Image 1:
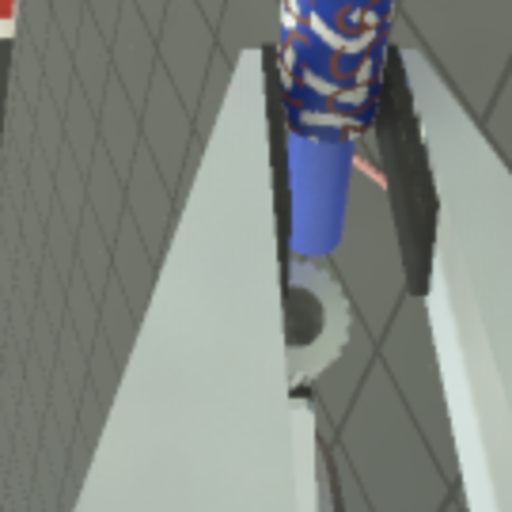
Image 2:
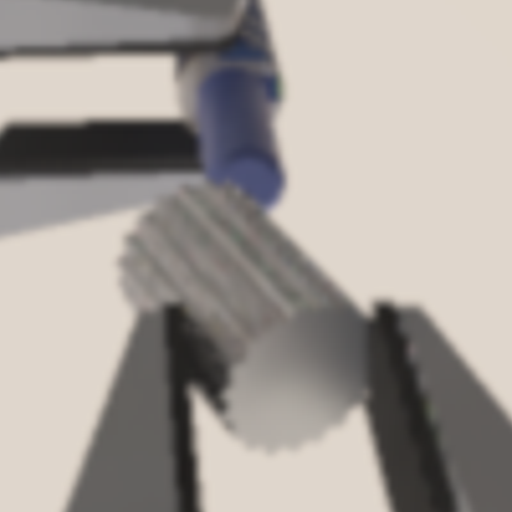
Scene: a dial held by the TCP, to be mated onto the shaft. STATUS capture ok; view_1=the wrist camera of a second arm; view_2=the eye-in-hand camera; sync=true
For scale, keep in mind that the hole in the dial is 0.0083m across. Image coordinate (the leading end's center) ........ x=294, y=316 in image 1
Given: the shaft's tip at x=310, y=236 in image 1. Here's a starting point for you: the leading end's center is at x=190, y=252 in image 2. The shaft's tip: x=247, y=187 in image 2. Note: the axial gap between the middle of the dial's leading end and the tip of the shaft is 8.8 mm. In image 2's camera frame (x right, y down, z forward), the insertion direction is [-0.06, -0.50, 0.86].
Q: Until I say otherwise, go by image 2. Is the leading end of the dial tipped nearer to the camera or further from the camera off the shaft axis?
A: Nearer
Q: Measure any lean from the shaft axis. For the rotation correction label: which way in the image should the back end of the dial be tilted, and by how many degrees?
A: Left, 22°
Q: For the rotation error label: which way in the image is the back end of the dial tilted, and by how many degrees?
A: Right, 22°
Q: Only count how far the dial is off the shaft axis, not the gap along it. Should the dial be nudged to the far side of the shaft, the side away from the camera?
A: No
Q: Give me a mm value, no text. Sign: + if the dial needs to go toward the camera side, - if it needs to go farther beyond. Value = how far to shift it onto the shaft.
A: 1.6
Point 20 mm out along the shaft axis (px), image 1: x=300, y=326
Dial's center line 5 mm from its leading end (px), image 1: x=287, y=324
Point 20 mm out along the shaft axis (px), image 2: x=265, y=285
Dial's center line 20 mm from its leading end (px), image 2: x=292, y=368
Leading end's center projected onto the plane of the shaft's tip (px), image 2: x=186, y=210
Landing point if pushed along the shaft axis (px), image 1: x=299, y=275
